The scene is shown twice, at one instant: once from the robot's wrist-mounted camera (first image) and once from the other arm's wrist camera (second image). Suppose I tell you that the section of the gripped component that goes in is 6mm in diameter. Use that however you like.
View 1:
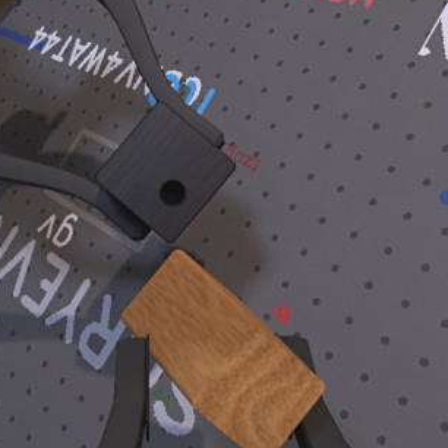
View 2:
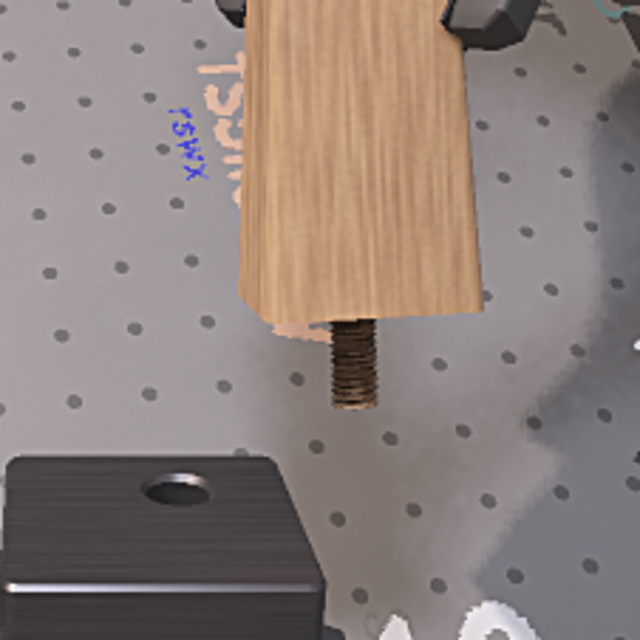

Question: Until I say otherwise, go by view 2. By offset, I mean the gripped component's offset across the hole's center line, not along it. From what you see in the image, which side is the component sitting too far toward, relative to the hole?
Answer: The right
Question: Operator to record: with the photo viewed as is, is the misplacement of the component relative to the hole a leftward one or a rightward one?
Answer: Rightward
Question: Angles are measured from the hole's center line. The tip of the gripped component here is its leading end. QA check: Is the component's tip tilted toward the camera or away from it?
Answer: The tip is tilted 8° toward the camera.
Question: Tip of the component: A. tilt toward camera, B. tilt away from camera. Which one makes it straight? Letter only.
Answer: B
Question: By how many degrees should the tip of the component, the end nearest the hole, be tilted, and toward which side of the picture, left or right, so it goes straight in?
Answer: 5° to the left
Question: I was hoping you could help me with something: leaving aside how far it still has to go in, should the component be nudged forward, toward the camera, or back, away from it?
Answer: forward
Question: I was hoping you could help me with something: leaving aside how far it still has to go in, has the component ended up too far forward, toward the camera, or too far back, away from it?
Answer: back
